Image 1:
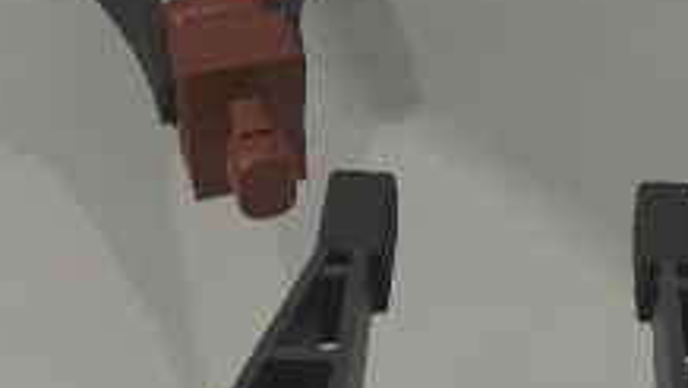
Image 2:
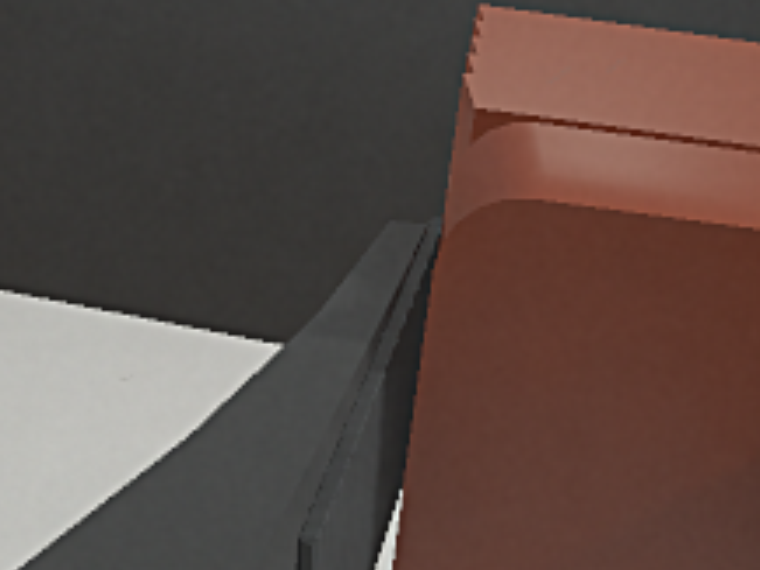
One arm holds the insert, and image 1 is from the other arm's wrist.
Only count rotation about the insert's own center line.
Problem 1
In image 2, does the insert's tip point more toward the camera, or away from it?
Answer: Away

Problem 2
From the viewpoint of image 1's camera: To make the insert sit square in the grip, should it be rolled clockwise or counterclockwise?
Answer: Clockwise

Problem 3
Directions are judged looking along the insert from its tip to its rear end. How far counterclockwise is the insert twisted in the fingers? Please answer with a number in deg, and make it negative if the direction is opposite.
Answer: 3

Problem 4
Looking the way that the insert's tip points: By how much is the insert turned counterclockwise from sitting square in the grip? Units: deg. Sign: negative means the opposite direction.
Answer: -3

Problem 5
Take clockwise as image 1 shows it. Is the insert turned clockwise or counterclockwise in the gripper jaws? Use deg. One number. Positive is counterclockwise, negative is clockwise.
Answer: 3
